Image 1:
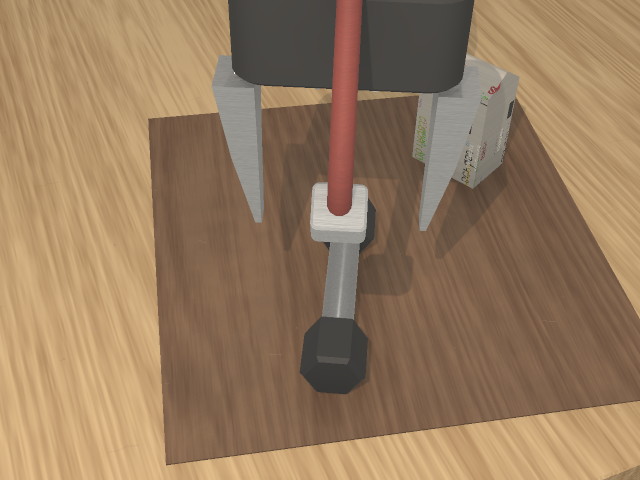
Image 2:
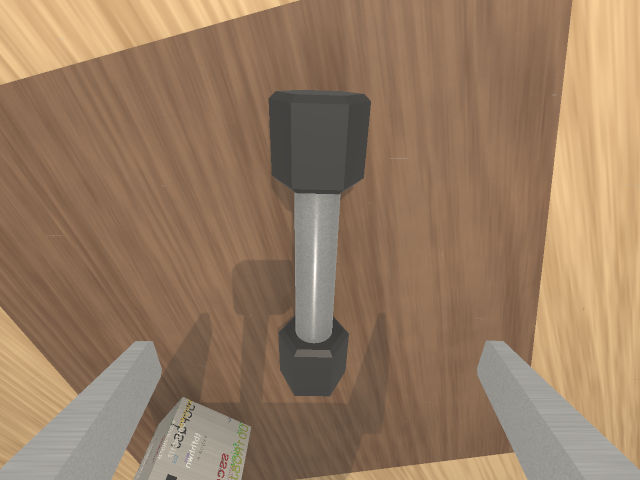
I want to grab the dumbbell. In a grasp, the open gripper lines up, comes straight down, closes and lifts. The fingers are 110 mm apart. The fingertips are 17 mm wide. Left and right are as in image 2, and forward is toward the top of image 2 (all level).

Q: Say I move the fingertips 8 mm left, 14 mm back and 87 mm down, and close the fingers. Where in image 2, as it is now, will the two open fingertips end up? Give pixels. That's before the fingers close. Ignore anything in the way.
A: [214, 258] and [398, 258]

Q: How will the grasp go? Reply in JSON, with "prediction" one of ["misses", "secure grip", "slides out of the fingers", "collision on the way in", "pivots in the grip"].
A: {"prediction": "secure grip"}
